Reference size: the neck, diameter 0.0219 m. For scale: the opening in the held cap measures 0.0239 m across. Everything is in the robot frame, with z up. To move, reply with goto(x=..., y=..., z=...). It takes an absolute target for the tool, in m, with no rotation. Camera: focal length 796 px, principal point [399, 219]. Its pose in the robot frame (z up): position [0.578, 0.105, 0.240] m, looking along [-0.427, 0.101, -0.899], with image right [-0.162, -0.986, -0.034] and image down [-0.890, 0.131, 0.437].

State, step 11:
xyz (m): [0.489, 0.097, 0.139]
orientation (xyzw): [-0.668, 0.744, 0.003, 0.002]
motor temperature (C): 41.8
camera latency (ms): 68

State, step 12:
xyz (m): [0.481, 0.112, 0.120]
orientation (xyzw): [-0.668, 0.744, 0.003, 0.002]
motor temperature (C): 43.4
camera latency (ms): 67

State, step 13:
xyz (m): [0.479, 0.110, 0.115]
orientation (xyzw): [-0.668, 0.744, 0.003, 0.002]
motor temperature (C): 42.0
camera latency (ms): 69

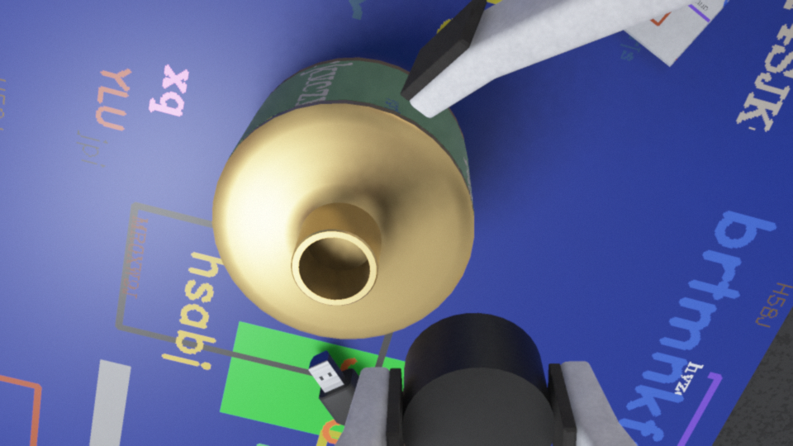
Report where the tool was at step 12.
[0.481, 0.112, 0.120]
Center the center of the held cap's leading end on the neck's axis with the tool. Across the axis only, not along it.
goto(x=0.485, y=0.142, z=0.115)
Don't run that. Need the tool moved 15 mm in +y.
goto(x=0.479, y=0.125, z=0.115)
